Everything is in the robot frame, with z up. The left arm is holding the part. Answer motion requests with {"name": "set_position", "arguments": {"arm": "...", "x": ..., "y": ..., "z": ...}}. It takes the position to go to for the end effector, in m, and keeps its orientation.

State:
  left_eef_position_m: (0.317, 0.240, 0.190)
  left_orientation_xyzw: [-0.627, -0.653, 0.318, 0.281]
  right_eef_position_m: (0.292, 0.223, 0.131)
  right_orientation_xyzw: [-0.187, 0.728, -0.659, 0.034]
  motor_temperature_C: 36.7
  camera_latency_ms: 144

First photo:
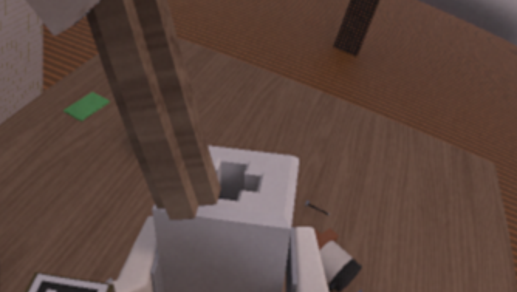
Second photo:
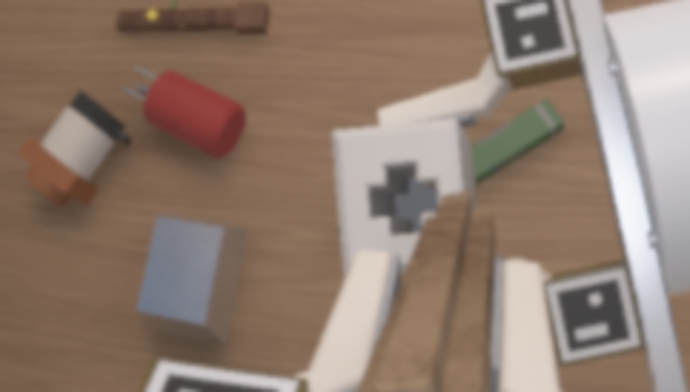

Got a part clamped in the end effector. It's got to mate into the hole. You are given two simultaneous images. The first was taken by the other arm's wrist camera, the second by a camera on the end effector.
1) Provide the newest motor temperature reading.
36.7 C
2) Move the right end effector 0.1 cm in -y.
{"name": "set_position", "arguments": {"arm": "right", "x": 0.292, "y": 0.222, "z": 0.131}}
